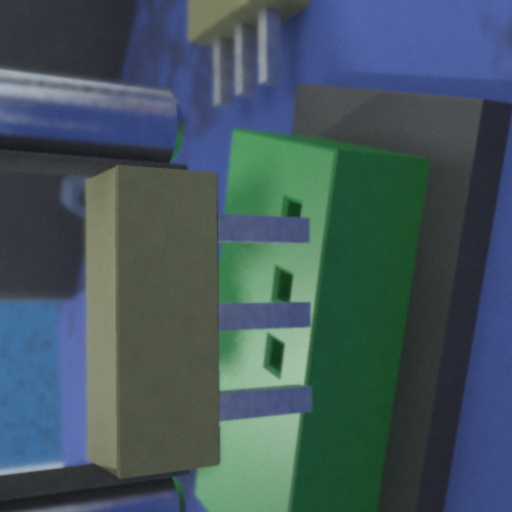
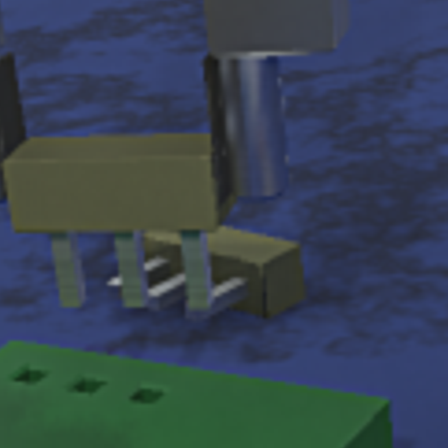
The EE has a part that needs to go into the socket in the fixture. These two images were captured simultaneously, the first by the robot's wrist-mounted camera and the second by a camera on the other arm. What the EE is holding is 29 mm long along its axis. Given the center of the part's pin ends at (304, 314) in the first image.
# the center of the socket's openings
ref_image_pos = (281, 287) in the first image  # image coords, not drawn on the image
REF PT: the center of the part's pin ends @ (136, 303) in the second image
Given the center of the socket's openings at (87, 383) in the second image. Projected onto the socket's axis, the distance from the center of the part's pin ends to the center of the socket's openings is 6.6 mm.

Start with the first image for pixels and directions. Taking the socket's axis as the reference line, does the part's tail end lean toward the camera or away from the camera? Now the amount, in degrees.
0°
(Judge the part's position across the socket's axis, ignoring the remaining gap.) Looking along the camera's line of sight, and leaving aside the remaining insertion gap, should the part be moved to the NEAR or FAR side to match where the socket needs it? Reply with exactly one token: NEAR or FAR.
FAR
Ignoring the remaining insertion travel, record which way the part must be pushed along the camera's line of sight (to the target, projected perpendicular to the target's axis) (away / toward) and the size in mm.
Away, 18.5 mm
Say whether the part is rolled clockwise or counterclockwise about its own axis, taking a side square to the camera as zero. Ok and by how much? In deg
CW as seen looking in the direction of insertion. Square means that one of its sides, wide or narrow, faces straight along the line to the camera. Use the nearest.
clockwise, 2°
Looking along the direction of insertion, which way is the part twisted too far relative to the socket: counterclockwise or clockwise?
counterclockwise
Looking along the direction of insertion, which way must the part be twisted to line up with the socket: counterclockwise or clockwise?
clockwise
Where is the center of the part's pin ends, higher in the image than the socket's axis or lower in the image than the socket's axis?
lower
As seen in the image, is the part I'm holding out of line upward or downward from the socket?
downward
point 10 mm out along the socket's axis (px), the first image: (227, 288)
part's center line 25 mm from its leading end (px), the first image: (135, 319)
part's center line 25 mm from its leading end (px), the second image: (118, 171)
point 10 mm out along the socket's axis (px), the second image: (79, 329)
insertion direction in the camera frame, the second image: [0.12, 0.91, 0.40]
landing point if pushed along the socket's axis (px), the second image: (141, 337)
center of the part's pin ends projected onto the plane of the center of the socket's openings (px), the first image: (342, 313)
